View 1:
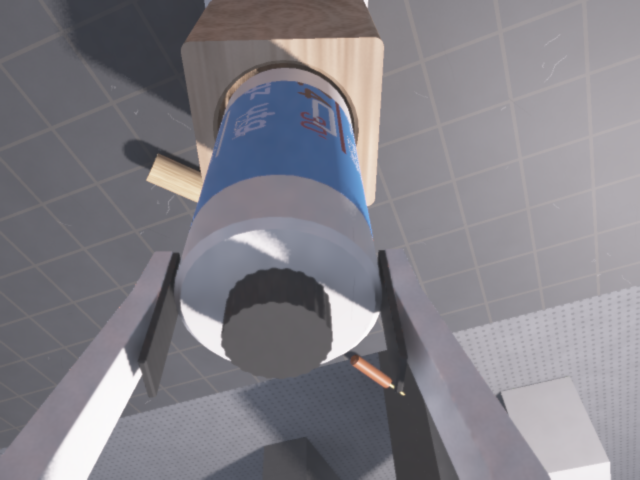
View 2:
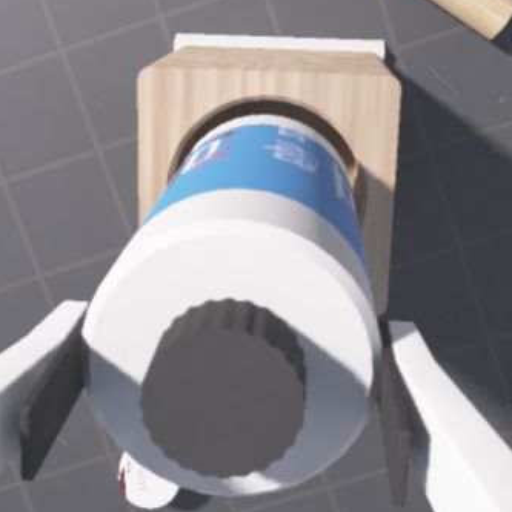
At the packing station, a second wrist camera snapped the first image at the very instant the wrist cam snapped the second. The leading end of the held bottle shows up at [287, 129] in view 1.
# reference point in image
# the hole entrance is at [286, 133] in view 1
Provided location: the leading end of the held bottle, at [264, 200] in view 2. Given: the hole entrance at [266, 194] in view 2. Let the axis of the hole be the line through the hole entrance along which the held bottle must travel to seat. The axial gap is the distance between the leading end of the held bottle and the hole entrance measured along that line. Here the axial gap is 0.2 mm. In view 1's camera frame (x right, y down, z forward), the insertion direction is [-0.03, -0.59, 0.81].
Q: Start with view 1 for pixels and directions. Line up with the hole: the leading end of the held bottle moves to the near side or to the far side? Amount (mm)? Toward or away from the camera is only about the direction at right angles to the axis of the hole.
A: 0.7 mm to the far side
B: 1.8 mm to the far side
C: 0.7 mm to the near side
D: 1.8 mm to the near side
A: B
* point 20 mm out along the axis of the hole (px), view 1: [285, 155]
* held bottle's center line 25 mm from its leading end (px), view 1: [286, 157]
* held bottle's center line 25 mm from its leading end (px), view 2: [259, 225]
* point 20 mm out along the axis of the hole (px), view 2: [262, 213]
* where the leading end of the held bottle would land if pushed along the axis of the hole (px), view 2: [264, 199]
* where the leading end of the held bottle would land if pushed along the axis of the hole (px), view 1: [287, 129]
